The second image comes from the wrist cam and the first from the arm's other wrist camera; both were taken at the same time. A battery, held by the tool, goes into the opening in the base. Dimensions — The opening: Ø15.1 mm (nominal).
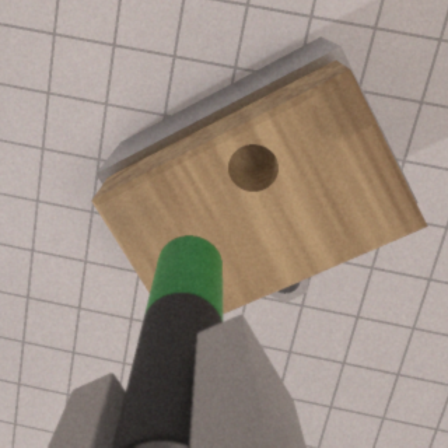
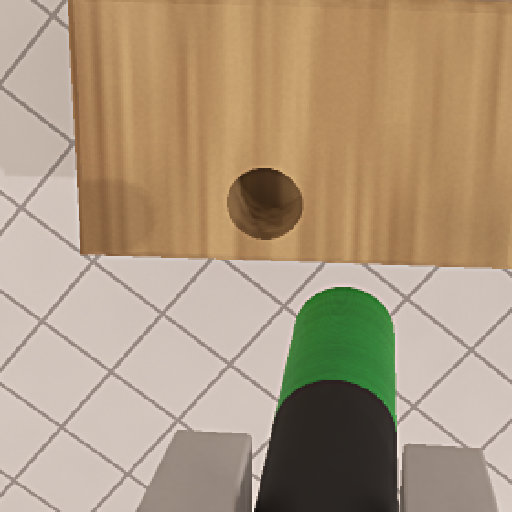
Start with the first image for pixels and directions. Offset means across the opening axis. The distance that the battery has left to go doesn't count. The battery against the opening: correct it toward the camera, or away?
toward the camera
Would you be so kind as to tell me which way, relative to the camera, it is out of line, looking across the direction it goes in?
Away from the camera
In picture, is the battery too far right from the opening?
No
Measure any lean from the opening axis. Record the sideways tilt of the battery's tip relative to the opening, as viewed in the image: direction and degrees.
Left, 1.8°
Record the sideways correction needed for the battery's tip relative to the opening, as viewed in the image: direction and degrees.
Right, 1.8°
